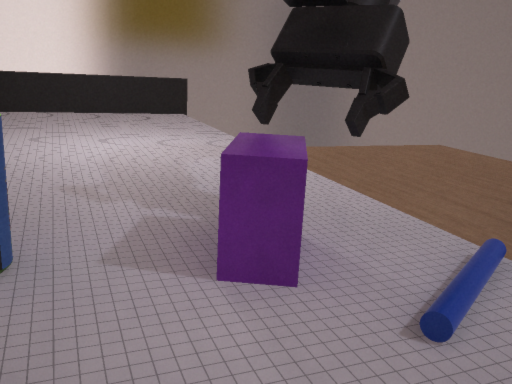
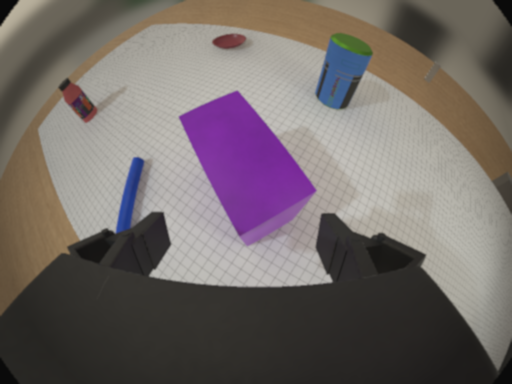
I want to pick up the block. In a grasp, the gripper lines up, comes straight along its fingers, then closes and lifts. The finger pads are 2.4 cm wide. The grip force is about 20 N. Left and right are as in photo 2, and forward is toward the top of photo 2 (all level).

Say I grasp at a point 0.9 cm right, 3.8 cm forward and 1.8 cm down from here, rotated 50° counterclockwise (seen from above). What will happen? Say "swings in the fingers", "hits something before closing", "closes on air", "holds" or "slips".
swings in the fingers
